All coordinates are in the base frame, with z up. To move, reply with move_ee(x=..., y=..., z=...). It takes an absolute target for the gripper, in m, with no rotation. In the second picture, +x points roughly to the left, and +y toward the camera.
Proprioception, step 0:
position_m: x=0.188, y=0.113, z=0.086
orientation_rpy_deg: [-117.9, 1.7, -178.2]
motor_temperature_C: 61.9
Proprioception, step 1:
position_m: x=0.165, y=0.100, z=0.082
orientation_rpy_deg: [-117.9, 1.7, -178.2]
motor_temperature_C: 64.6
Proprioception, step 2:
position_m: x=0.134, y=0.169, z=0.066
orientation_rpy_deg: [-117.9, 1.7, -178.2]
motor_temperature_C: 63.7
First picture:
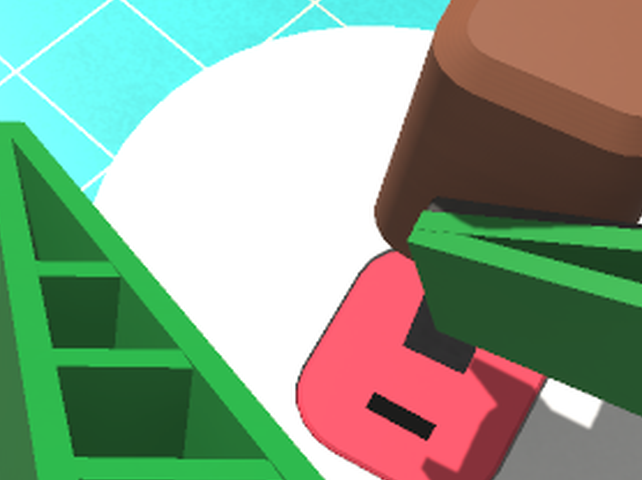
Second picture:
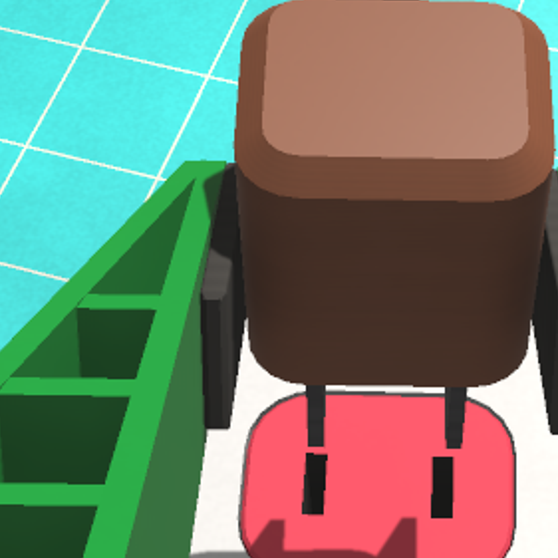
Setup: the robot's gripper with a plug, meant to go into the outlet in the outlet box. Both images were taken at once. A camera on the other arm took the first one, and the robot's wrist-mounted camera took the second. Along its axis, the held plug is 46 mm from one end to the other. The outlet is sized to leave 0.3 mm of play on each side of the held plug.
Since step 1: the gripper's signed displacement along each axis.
x=-0.031, y=0.069, z=-0.016

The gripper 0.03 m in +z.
move_ee(x=0.134, y=0.169, z=0.096)
